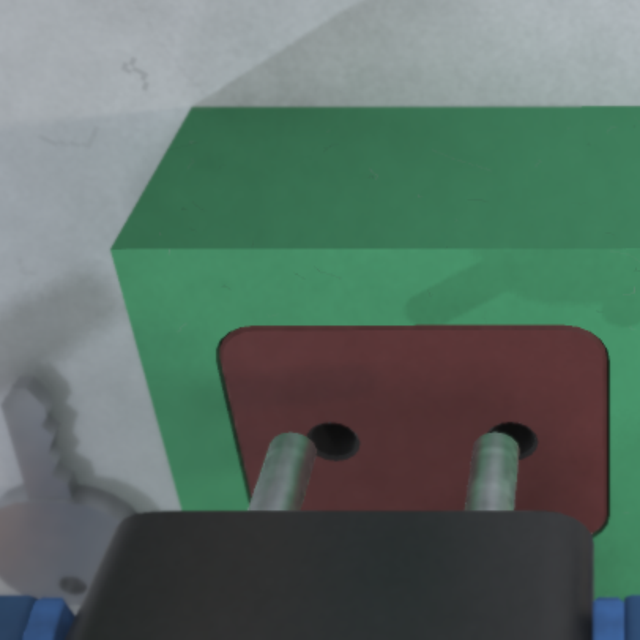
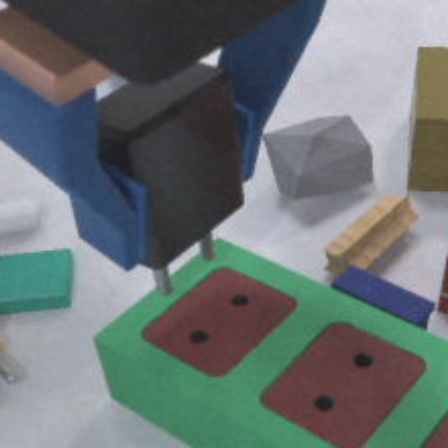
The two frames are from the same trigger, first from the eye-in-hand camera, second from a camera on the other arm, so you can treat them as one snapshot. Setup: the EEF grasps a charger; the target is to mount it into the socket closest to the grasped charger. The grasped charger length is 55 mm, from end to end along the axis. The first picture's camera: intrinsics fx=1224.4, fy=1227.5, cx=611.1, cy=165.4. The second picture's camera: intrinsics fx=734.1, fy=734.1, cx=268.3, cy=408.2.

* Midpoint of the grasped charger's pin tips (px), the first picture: (395, 446)
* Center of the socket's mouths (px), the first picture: (422, 441)
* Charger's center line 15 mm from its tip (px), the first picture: (368, 573)
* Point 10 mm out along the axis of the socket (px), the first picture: (409, 514)
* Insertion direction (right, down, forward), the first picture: [0.00, -0.54, 0.84]
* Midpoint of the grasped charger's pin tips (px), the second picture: (187, 275)
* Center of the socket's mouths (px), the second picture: (219, 318)
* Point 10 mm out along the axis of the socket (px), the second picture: (216, 292)
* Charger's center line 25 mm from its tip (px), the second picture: (173, 200)
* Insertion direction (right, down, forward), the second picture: [0.04, 0.64, 0.76]
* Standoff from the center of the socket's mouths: 11.3 mm
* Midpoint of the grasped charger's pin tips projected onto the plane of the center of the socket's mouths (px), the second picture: (191, 304)
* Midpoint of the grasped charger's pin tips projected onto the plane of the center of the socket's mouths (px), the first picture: (411, 364)

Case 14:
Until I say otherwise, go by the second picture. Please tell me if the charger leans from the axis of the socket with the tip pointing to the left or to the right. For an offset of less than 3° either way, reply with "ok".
ok

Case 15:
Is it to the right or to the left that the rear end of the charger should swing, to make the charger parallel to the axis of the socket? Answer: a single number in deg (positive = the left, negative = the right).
-1.4

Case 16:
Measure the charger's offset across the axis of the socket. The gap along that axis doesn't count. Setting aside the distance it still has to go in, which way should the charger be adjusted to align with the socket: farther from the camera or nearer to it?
Nearer

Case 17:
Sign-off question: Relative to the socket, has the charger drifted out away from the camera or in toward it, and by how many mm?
Out away from the camera, 7.6 mm

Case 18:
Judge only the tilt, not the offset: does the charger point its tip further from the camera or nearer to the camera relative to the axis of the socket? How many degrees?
1.2° nearer

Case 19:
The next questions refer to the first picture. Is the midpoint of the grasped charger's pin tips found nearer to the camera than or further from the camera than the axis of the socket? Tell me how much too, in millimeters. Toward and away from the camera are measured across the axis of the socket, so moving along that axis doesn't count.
10.6 mm nearer

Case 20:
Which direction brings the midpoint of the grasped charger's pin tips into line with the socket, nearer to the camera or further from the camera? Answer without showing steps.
Further
